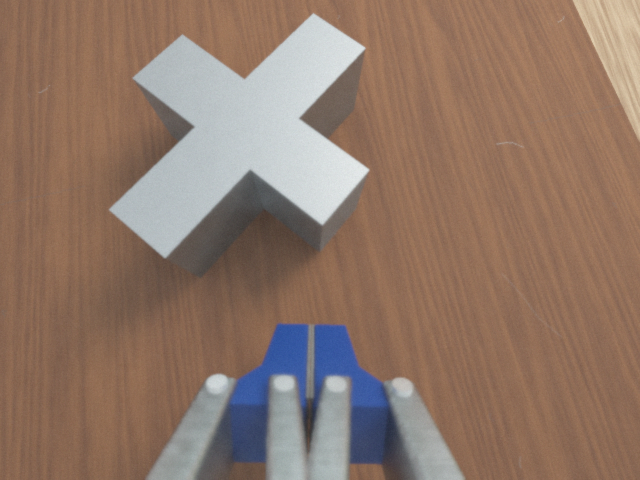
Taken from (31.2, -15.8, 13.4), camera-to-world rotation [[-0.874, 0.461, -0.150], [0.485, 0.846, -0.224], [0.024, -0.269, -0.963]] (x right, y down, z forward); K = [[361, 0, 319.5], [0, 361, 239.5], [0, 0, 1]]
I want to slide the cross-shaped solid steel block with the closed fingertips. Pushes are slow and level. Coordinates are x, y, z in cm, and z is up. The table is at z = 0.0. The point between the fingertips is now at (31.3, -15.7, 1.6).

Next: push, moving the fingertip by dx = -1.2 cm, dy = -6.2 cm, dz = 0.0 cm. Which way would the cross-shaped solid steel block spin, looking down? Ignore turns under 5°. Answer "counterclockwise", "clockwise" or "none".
none

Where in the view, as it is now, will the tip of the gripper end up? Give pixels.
(257, 171)

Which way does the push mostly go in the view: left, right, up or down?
up

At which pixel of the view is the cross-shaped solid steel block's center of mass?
(255, 150)

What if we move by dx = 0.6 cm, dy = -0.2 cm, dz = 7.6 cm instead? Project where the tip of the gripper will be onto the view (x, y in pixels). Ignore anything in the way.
(257, 370)
